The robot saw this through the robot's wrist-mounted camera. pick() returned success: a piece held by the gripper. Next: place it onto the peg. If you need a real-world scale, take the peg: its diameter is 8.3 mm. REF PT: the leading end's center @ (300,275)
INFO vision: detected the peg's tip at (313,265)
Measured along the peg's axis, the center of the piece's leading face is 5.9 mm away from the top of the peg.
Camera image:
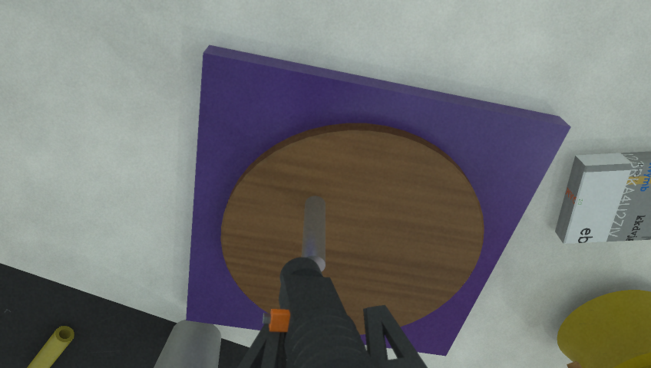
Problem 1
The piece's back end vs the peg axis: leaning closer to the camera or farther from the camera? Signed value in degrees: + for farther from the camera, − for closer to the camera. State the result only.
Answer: -17
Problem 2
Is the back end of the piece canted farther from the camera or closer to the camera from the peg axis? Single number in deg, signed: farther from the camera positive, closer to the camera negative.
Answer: -17
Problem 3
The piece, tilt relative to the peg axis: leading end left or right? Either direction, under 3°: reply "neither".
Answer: Left
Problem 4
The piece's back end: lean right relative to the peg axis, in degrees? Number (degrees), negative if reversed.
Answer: 11
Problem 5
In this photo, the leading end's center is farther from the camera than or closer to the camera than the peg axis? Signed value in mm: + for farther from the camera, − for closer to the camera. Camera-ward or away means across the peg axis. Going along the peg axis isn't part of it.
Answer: -0.5
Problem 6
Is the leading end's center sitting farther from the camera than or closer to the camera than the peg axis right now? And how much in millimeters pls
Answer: 0.5 mm closer
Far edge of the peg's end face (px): (312,274)
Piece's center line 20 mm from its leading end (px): (310,307)
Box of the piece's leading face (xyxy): [279, 256, 320, 294]
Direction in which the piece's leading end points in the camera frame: [-0.20, -0.27, 0.94]
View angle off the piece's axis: 28°
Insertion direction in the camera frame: [0.00, -0.53, 0.84]
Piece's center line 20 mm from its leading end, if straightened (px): (297,324)
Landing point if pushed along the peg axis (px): (301,263)
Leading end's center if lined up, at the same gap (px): (312,277)
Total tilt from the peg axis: 20°
